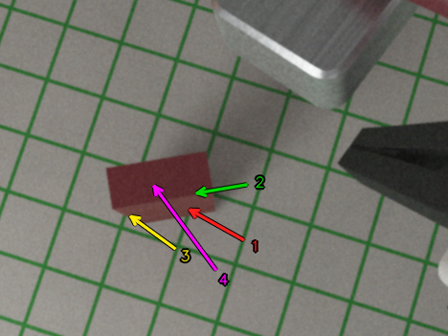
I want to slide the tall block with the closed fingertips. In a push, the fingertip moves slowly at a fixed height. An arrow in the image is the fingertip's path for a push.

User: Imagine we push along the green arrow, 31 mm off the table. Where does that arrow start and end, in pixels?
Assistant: From [246, 184] to [197, 193]

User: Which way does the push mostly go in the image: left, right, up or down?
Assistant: left

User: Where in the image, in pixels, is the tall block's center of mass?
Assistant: [168, 193]

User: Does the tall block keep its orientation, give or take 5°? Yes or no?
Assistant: Yes
